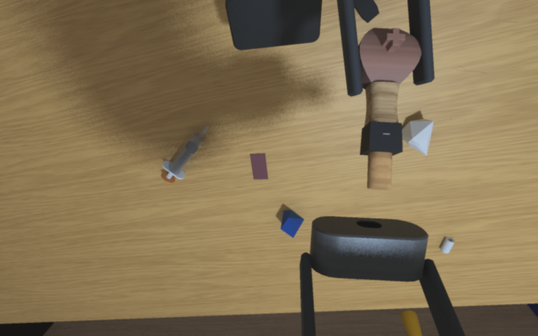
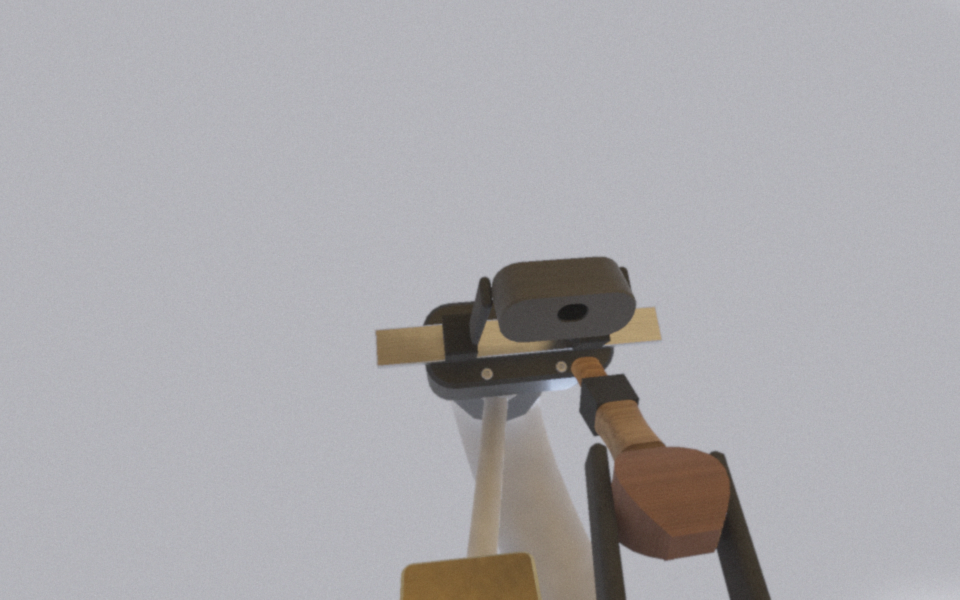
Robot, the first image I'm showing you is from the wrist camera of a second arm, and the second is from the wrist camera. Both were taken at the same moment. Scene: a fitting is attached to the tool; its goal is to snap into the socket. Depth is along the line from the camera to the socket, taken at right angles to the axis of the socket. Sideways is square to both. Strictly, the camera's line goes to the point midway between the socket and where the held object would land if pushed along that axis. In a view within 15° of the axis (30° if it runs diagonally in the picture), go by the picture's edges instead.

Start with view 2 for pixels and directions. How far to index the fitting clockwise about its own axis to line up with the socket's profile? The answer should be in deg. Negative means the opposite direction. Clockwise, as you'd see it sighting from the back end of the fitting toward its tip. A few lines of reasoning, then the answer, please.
Across its tip, its midline runs from [571, 367] to [597, 364]
Matched to the socket, that would run from [571, 367] to [597, 364]
So it's rolled about 0°
So: 0
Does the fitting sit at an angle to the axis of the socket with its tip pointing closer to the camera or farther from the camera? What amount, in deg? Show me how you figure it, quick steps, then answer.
If it were straight, the fitting would be seen about 54° from end-on
It's seen about 39° from end-on
Its back end leans 54 - 39 = 15° closer to the camera, so its tip points farther from the camera
So: Farther, 15 degrees
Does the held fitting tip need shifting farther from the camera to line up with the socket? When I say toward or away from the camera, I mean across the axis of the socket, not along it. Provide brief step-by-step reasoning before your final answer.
View 2: tip at [584, 365], socket at [572, 313]
View 1: tip at [379, 189], socket at [369, 224]
Let g be the gap along the axis, d the offset away from view 2's camera, and s the offset to the right in view 2
s ≈ -2.0 mm
In view 2 it looks 14.8 mm out along the axis: 0.74 g + 0.67 d + 0.01 s = 14.8
In view 1 it looks 12.4 mm out along the axis: 0.94 g - 0.26 d + 0.22 s = 12.4
Solving: g = 15.1 mm, d = 5.4 mm
So: No
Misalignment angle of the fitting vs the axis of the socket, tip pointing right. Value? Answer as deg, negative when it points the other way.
-7
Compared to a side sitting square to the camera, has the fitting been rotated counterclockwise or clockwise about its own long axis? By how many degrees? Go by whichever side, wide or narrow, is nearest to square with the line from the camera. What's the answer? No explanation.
Clockwise, 29 degrees
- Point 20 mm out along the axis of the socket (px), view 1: [374, 172]
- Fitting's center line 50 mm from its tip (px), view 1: [382, 52]
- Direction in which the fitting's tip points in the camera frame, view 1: [-0.07, 0.99, -0.10]
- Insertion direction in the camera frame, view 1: [-0.04, 0.98, 0.19]
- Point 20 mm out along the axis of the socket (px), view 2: [592, 366]
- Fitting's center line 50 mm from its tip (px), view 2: [673, 511]
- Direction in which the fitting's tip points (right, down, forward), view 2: [-0.15, -0.44, 0.88]
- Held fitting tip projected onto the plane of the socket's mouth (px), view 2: [570, 326]
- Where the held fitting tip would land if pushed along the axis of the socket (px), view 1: [374, 230]
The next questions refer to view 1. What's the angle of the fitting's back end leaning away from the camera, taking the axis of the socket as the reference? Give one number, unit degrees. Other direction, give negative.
16
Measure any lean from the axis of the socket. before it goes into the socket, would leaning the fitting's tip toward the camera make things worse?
yes
